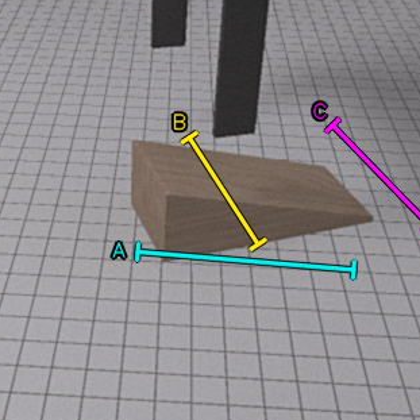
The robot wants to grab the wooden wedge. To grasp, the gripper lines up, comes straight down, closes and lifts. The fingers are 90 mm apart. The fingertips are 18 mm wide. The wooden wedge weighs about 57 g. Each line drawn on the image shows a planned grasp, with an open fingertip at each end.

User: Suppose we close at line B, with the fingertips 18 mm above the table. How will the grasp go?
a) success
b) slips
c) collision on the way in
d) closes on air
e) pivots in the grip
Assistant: a
